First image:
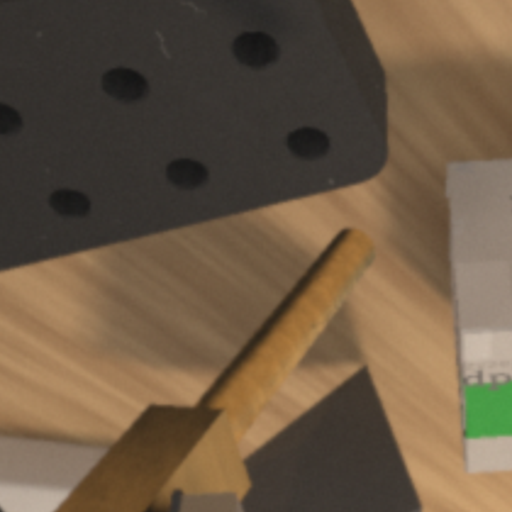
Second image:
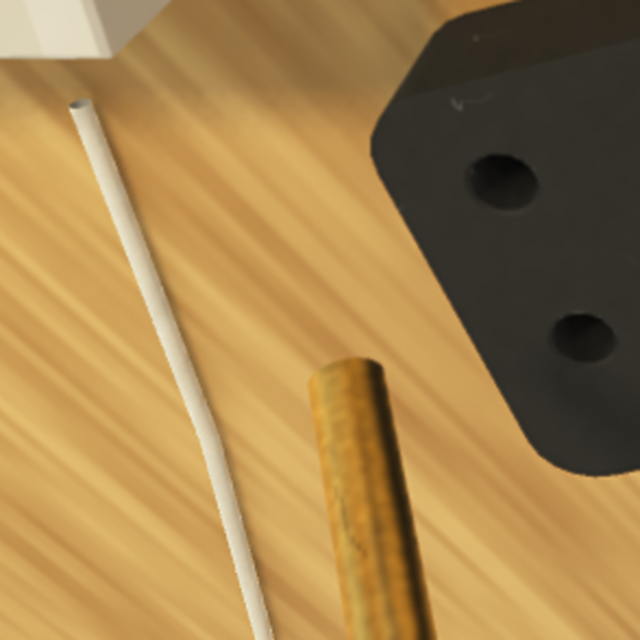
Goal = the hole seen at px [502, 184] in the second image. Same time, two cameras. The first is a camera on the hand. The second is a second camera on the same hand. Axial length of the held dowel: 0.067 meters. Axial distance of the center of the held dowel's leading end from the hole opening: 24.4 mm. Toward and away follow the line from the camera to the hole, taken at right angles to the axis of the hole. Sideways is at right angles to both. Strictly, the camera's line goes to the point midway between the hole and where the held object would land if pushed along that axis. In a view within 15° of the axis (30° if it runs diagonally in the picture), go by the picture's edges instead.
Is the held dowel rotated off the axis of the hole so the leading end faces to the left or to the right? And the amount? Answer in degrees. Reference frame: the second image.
left, 30°
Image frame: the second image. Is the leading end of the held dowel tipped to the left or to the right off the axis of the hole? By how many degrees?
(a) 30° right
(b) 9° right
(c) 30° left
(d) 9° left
c
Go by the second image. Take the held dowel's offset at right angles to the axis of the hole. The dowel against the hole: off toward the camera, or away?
away
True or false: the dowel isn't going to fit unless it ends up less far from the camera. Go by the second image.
True
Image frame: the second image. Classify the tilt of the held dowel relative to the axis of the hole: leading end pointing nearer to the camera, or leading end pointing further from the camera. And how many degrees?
nearer, 5°
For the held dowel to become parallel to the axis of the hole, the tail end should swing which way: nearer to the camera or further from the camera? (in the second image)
nearer
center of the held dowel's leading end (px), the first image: (355, 247)
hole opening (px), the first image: (307, 144)
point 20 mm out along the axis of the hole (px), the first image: (301, 244)
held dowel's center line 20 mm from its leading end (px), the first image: (286, 335)
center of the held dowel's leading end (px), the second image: (346, 379)
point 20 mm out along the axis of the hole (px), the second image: (445, 309)
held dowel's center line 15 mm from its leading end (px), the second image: (373, 529)
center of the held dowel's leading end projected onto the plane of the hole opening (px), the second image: (430, 219)
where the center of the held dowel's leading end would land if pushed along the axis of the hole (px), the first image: (356, 122)
